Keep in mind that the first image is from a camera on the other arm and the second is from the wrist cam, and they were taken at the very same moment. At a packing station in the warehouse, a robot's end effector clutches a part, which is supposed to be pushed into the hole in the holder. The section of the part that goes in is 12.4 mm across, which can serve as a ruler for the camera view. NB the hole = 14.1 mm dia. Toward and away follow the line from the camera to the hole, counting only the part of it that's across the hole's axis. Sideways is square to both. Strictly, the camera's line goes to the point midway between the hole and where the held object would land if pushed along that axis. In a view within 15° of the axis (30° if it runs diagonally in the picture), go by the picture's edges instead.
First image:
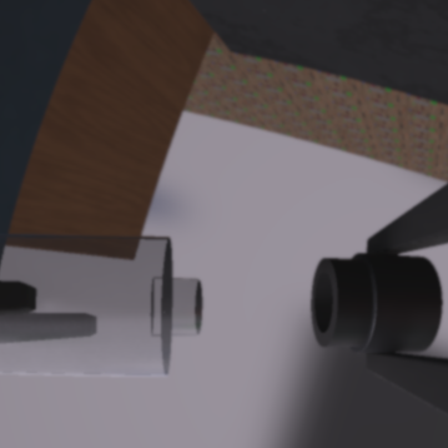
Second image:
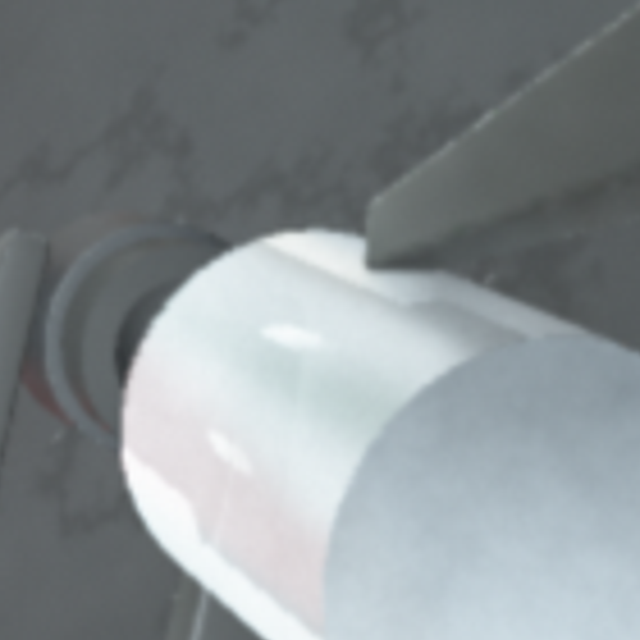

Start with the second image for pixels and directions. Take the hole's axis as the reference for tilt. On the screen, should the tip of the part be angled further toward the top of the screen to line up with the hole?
No
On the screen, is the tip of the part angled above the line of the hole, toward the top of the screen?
Yes
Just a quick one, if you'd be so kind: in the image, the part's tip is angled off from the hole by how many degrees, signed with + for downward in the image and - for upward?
-3°
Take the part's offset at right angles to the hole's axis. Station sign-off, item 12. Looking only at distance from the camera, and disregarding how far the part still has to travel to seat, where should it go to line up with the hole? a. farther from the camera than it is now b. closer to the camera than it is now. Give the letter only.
a
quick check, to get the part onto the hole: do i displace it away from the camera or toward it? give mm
away from the camera, 1.4 mm
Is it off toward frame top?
No
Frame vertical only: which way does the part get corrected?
Toward the top
